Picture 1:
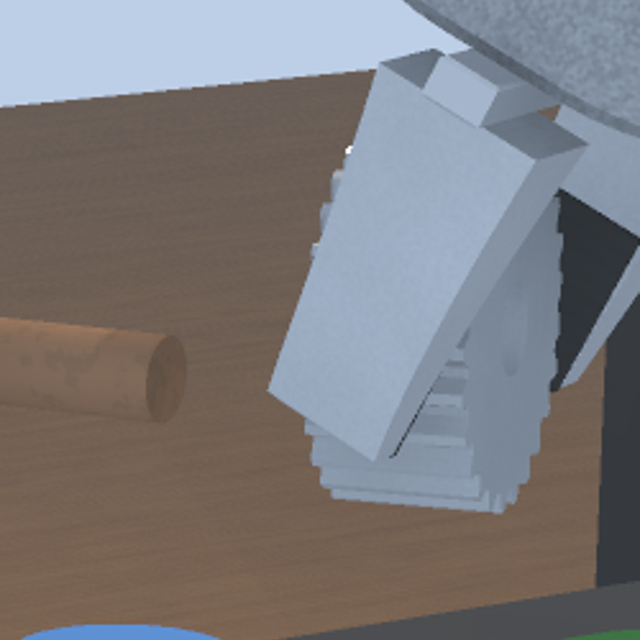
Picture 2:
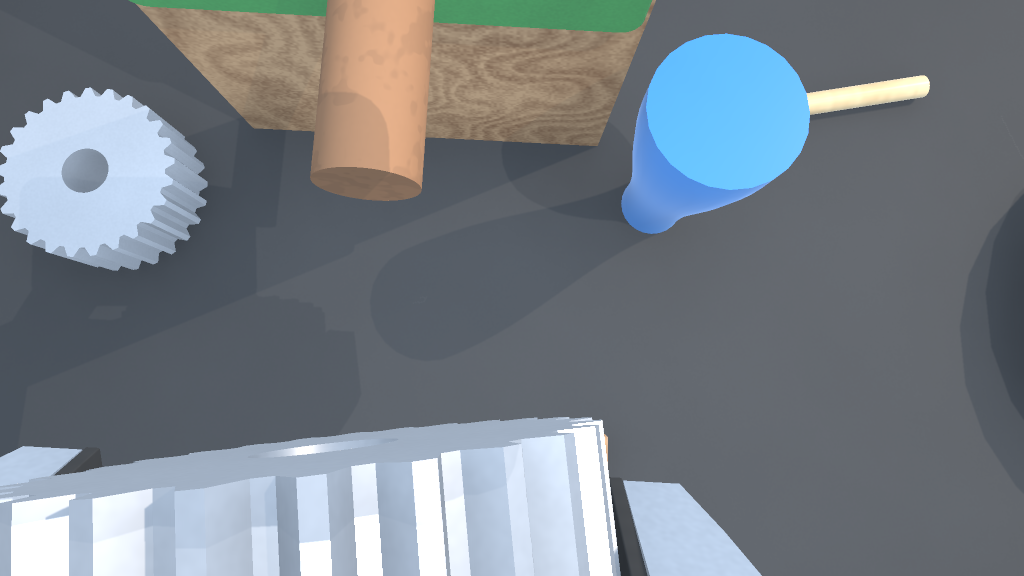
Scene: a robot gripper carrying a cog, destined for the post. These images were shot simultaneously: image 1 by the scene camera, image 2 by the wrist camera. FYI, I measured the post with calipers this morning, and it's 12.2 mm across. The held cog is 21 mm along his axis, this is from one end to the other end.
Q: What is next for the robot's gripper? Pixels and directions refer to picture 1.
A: Tilt the cog's rear end 8.2° toward the viewer, pivoting on its leading end. Move the cog 11.1 mm toward the bottom of the picture and 1.6 mm away from the viewer. Then slide it straight on.
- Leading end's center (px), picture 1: (357, 317)
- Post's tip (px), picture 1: (166, 379)
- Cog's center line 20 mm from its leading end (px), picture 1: (505, 327)
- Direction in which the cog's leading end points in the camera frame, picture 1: [-0.88, -0.10, 0.47]
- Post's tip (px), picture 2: (366, 185)
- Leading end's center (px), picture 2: (325, 447)
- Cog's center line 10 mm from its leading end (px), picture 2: (331, 565)
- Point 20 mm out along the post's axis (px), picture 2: (351, 364)
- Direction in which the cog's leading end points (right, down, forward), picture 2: [-0.10, -0.98, 0.15]
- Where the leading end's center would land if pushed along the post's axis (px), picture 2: (351, 149)
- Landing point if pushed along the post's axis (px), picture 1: (170, 298)
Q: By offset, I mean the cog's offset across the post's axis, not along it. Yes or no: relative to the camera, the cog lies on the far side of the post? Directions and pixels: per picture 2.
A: No
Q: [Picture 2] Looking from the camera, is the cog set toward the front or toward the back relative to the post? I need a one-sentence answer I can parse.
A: It is set toward the front.
